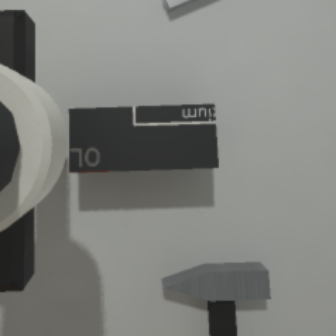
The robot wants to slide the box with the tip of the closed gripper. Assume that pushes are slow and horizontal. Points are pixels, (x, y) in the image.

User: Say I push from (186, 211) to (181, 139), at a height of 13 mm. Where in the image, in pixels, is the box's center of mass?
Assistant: (141, 137)

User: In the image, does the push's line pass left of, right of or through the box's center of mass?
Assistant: Right of it

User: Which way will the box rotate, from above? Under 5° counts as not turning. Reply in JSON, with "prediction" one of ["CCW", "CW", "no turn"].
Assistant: {"prediction": "CCW"}
